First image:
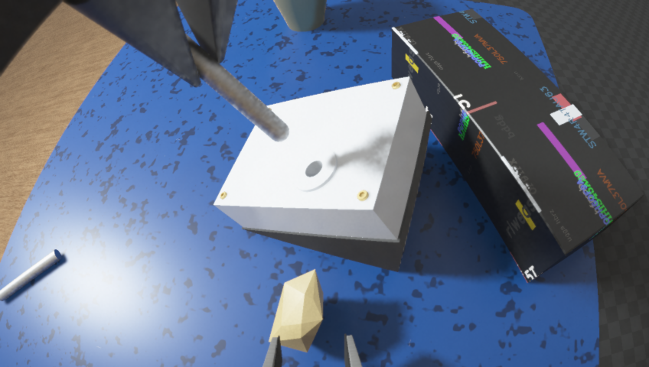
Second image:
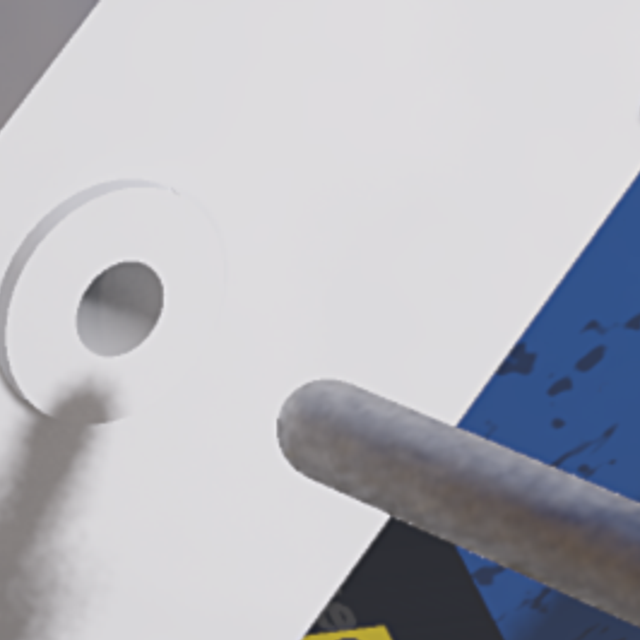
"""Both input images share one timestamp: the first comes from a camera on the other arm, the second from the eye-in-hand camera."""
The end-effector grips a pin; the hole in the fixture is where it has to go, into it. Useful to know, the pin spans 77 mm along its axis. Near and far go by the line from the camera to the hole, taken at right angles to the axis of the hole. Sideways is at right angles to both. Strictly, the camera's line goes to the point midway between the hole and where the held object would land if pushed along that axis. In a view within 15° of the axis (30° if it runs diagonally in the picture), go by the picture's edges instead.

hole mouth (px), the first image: (313, 168)
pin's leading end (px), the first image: (285, 137)
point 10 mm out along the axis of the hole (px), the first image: (300, 154)
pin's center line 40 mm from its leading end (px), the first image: (209, 70)
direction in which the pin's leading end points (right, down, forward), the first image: [0.62, 0.54, 0.57]
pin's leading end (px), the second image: (291, 414)
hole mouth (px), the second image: (120, 309)
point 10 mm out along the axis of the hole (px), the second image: (199, 361)
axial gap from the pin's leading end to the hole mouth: 20.2 mm
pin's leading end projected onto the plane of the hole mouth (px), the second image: (130, 306)
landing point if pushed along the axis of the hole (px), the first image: (313, 167)
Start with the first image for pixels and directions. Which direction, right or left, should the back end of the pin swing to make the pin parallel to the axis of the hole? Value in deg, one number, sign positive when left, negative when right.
-5.7
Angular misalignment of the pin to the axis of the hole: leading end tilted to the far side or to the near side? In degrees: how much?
near side, 6.2°
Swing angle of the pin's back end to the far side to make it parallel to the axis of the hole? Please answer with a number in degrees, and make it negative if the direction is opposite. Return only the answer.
-6.2
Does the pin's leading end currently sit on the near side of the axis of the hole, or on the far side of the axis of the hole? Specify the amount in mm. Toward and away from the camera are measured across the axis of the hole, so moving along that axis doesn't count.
far side, 0.9 mm
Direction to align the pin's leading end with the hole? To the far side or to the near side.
near side
